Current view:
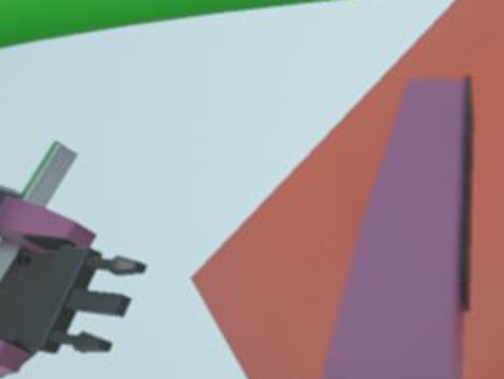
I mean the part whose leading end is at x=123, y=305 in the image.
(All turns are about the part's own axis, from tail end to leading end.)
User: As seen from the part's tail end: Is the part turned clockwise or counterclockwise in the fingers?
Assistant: Clockwise
